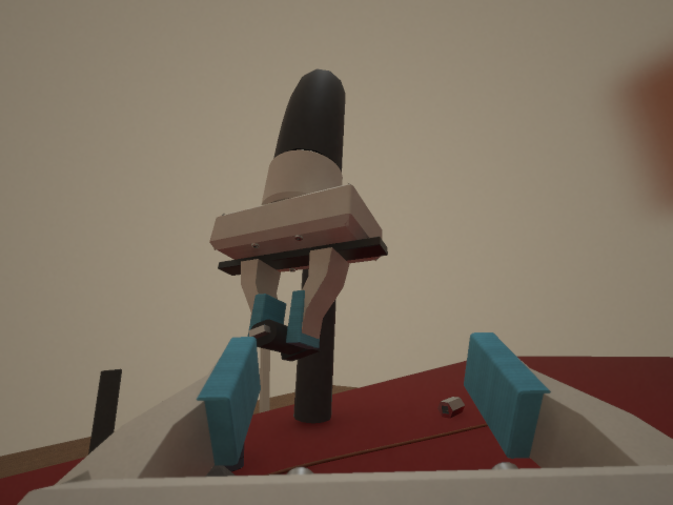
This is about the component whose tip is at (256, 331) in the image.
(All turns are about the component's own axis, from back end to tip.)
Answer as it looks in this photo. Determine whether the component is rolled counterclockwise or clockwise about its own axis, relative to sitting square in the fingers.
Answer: Counterclockwise
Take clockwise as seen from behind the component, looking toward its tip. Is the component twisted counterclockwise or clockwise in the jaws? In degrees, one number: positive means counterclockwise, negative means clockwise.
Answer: -19
